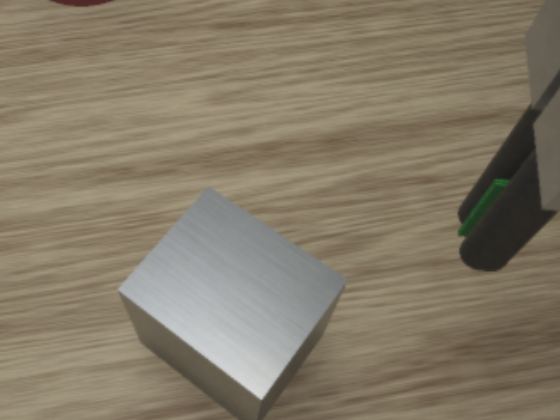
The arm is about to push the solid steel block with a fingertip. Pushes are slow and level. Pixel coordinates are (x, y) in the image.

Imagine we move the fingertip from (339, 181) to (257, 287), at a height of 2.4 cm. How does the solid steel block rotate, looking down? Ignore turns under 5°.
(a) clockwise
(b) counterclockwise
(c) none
c
